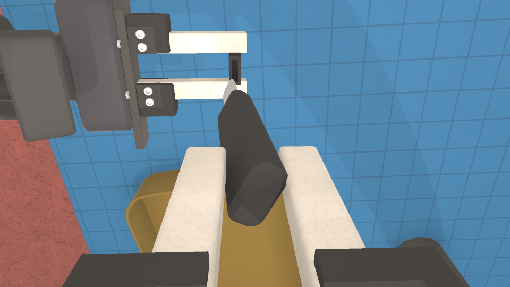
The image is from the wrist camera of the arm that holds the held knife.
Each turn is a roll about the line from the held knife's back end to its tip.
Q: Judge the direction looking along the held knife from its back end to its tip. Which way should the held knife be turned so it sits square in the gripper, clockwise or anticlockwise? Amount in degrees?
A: anticlockwise, 28°

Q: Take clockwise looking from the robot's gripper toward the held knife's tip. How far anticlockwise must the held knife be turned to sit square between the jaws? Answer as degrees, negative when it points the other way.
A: 28

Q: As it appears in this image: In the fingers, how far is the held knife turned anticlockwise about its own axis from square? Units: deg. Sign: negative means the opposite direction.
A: -28
